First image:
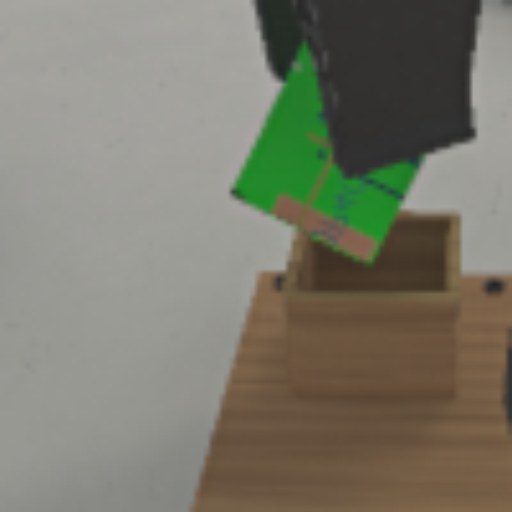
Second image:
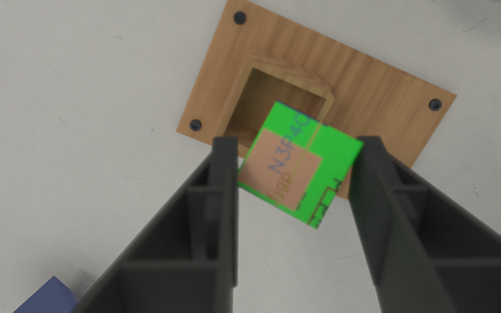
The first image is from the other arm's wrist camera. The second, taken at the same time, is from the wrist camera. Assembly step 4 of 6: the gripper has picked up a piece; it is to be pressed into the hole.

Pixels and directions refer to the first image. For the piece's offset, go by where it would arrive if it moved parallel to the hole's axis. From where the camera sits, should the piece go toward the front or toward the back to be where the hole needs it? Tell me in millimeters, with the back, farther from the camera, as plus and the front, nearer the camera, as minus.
+11.0 mm
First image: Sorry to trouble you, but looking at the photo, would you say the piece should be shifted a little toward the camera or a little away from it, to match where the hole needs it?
away
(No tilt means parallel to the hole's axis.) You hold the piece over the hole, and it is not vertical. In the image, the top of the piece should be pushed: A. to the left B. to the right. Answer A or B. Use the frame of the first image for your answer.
A
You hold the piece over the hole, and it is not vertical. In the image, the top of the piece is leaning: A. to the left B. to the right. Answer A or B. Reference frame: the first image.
B
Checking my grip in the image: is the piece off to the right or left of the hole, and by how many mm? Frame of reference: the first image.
Left, 10.1 mm
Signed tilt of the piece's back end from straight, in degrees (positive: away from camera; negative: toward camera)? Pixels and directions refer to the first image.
+17.6°
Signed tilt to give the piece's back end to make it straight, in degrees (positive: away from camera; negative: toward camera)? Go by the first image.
-17.6°
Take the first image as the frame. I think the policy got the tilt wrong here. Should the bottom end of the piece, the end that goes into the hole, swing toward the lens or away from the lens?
away
